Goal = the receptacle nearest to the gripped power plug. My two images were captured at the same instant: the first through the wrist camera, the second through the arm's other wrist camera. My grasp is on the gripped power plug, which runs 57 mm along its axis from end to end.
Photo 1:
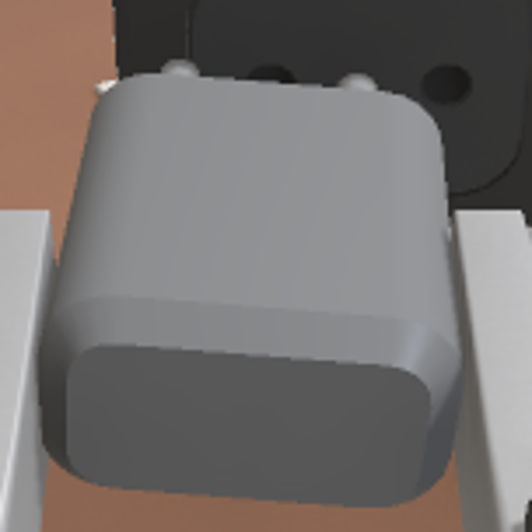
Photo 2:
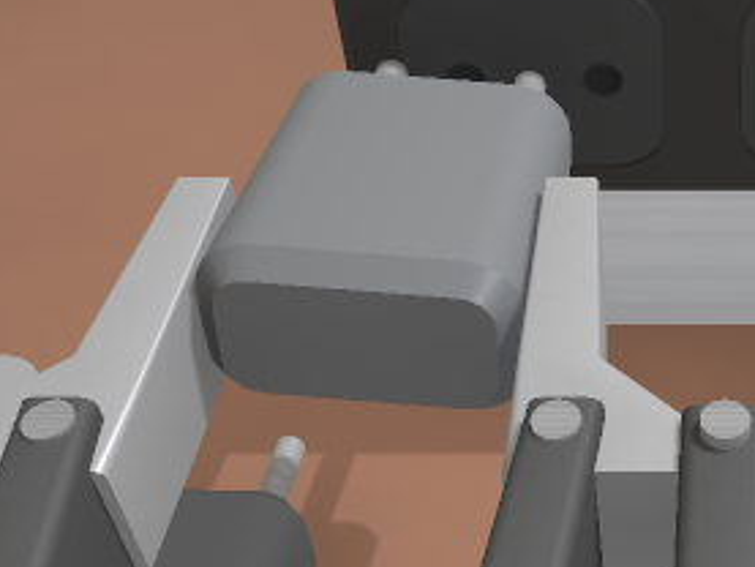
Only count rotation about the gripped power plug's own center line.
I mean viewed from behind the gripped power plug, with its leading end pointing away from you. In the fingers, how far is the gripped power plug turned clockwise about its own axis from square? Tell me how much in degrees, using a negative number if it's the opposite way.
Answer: 4

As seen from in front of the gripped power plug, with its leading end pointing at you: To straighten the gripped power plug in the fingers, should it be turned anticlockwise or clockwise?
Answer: Clockwise

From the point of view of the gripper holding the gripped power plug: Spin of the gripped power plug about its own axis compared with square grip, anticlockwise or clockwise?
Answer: Clockwise

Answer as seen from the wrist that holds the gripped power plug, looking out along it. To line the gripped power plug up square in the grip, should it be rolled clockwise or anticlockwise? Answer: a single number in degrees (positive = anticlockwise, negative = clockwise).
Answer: 4
